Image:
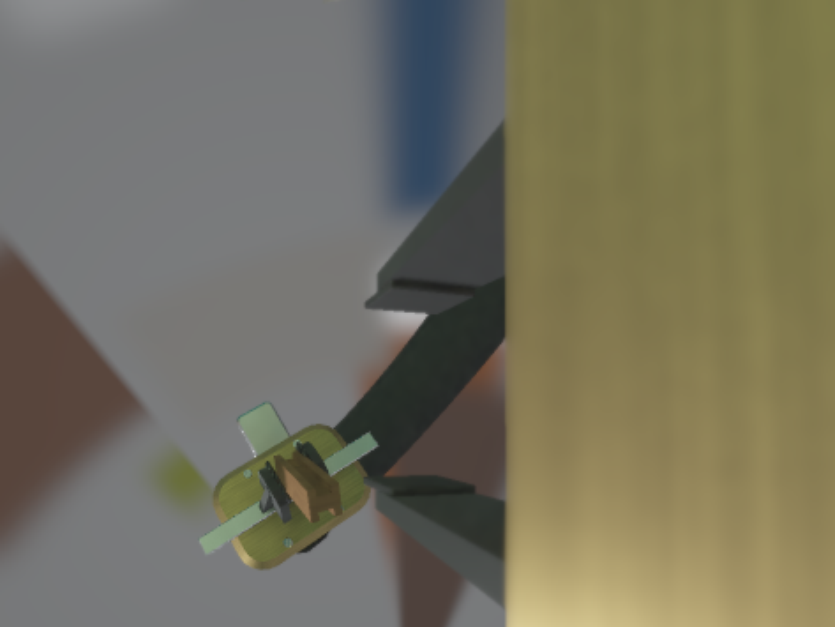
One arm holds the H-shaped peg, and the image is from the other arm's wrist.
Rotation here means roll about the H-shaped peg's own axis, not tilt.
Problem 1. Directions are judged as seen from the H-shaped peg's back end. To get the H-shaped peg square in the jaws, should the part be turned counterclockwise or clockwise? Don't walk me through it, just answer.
clockwise

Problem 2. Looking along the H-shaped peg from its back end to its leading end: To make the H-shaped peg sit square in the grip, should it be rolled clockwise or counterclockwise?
clockwise
